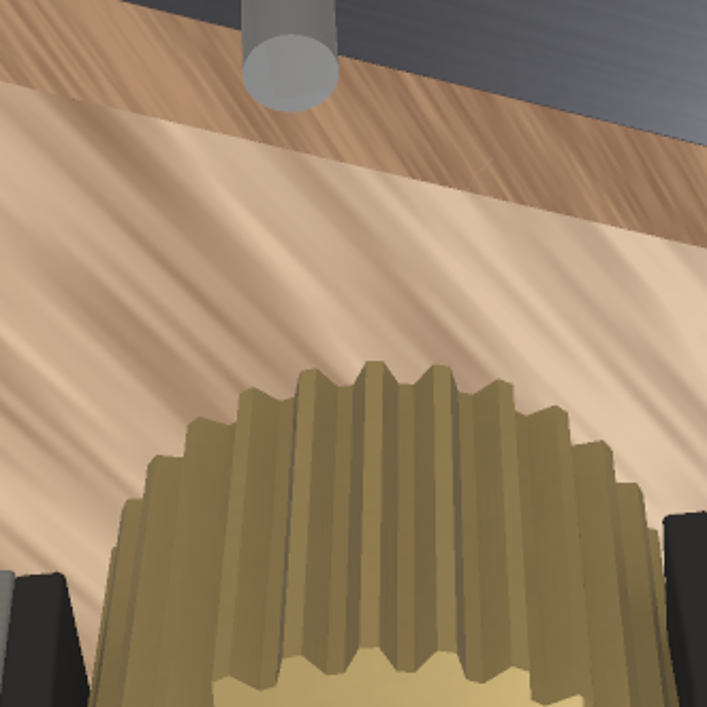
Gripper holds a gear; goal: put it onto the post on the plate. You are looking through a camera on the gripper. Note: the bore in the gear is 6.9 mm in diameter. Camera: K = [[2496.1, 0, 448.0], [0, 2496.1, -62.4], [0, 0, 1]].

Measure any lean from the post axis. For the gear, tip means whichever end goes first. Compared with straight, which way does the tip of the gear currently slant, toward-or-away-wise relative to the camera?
Away from the camera
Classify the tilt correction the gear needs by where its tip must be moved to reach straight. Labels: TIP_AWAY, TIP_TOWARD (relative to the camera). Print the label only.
TIP_TOWARD
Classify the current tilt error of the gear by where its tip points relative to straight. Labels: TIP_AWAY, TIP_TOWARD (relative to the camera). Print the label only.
TIP_AWAY
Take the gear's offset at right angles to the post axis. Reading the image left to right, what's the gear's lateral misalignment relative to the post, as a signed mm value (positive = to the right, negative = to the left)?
+3.6 mm
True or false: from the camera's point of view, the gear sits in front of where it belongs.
False
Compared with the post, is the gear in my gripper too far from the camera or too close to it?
It's too far from the camera.
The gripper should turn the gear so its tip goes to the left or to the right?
So the tip goes to the left.
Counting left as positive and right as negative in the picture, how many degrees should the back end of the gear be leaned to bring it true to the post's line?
-4°
